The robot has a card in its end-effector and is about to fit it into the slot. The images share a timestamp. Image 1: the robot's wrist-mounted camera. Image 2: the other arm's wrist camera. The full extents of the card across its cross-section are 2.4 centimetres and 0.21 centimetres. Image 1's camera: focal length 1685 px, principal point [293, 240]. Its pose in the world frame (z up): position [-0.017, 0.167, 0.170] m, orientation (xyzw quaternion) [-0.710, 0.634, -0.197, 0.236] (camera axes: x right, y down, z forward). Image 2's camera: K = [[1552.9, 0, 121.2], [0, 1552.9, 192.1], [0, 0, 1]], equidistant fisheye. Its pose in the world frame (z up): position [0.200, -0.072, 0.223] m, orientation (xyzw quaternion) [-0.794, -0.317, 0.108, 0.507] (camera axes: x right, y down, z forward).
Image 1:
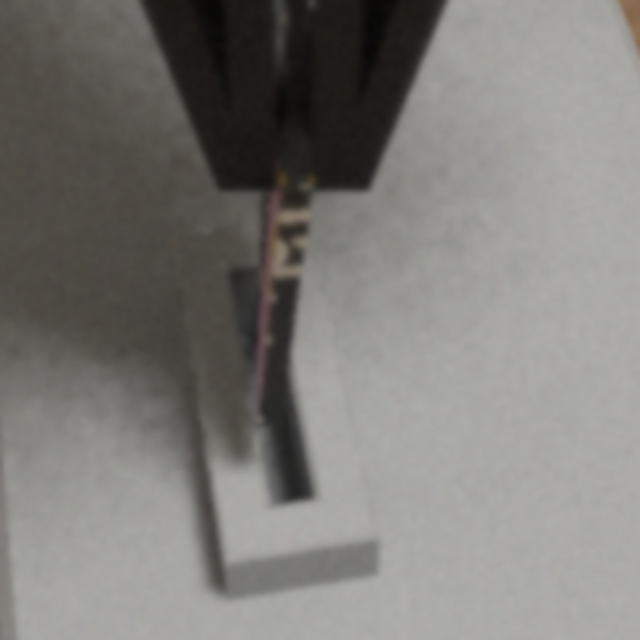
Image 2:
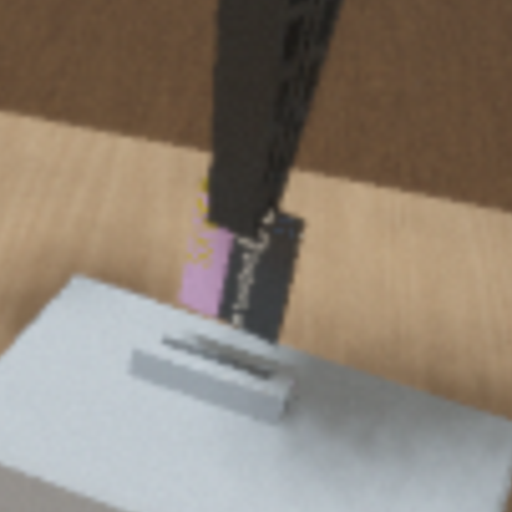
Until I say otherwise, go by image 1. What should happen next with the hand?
Tilt the card's tail end 5° left, pivoting on its leading end. Twist it 10° counterclockwise, as seen from its tail end. Shift the card 0.7 mm to the near side. Then slide it straight in.

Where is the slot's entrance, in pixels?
[268, 375]

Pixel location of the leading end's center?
[270, 309]

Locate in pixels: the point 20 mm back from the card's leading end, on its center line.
[286, 164]

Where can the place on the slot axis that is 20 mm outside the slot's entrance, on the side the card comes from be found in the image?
[261, 250]

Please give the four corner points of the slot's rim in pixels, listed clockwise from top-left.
[227, 266], [267, 260], [314, 495], [270, 503]

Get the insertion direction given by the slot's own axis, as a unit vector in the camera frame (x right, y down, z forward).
[0.02, 0.58, 0.81]

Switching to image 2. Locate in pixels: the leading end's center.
[228, 321]

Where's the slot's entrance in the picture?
[218, 357]

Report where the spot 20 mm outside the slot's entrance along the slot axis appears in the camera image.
[235, 280]

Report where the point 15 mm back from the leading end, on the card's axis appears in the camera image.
[240, 266]

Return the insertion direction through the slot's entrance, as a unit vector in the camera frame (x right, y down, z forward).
[-0.15, 0.87, 0.46]

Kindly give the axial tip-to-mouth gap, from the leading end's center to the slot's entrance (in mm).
10.0

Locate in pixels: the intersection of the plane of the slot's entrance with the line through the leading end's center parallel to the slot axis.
[220, 359]

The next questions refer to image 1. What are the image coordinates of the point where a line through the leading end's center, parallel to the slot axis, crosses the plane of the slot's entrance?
[274, 368]
